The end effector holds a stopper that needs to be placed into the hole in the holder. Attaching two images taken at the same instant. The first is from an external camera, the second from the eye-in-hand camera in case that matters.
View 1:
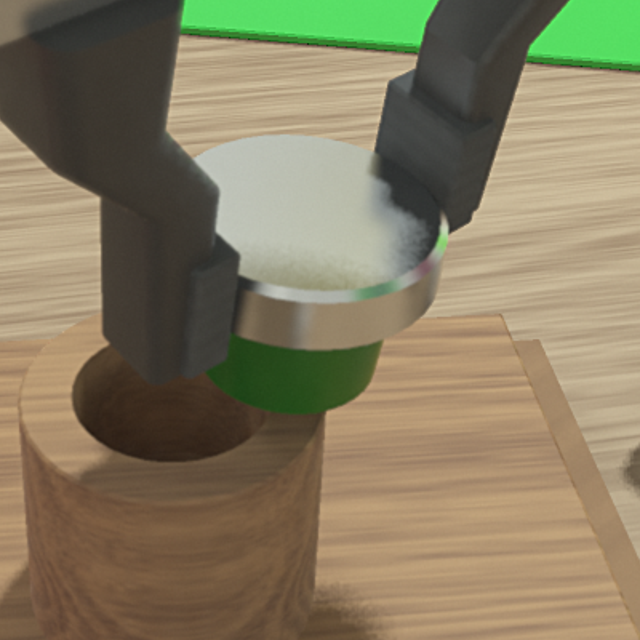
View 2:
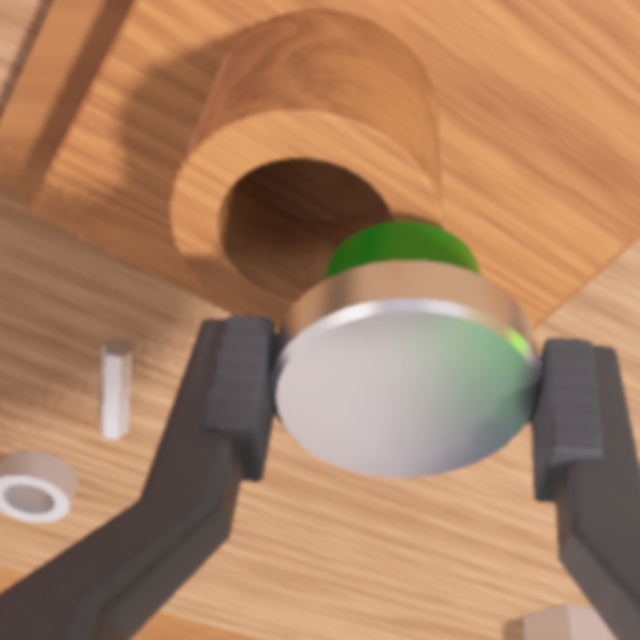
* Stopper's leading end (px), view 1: (286, 353)
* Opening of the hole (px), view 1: (172, 392)
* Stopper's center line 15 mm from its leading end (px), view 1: (297, 263)
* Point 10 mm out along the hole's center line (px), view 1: (172, 332)
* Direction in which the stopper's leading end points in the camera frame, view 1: [-0.07, 0.85, 0.52]
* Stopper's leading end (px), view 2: (402, 283)
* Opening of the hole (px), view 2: (307, 235)
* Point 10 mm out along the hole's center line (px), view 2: (300, 277)
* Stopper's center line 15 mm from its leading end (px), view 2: (405, 355)
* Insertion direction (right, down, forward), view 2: [0.01, -0.68, 0.73]
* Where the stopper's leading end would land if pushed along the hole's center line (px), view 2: (403, 271)
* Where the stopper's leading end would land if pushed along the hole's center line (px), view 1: (285, 370)

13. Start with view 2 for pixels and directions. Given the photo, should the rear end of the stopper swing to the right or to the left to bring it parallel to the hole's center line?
Left

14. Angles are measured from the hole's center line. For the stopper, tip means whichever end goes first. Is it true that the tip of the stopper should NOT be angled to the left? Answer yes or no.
yes

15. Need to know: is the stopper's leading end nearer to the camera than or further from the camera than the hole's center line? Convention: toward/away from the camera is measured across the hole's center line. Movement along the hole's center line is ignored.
Further

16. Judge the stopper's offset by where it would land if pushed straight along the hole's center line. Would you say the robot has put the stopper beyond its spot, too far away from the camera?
Yes

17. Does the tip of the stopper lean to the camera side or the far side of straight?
It leans to the camera side, by 3°.

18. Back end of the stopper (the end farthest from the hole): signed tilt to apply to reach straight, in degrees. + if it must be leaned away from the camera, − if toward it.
-3°

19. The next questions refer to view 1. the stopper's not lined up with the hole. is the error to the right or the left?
to the right

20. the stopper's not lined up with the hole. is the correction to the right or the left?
to the left
